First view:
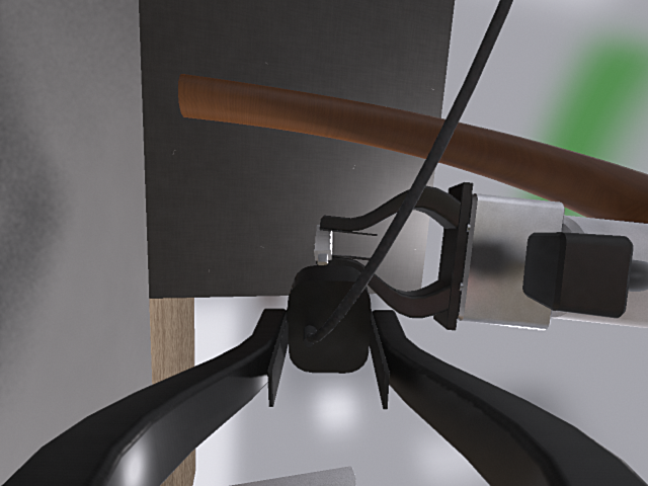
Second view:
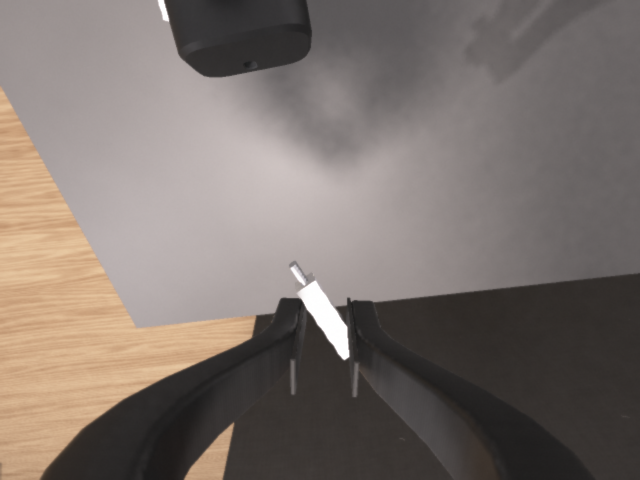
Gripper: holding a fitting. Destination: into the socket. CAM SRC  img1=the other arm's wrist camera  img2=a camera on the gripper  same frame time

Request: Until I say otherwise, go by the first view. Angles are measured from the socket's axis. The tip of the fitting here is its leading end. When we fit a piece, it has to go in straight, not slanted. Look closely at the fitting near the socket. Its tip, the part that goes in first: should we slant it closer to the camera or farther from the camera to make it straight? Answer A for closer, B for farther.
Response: A
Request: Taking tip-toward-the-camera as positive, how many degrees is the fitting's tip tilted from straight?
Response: -20.9 degrees
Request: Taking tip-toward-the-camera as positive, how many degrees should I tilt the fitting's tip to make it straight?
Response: 20.9 degrees
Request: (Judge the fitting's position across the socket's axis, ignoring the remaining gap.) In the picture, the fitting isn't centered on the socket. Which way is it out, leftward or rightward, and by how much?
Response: Rightward, 2.2 mm
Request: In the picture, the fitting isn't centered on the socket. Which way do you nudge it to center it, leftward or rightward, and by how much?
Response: Leftward, 2.2 mm
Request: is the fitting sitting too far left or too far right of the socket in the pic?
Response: too far right
